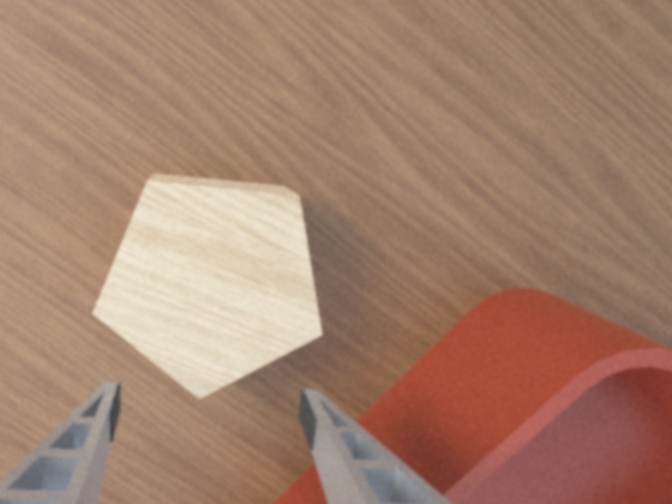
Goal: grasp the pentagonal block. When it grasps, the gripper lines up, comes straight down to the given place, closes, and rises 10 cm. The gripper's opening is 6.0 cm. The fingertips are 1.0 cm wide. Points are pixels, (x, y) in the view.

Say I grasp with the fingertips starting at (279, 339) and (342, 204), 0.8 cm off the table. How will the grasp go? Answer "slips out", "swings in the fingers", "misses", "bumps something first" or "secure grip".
bumps something first
